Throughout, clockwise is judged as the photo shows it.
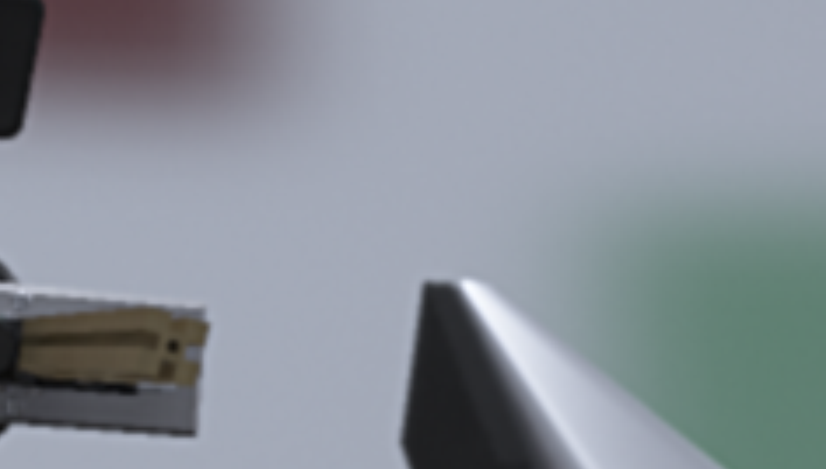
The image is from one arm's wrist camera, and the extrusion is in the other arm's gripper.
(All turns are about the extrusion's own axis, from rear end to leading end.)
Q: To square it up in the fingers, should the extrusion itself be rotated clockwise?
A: no
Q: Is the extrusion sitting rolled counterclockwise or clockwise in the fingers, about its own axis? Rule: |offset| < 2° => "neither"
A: clockwise
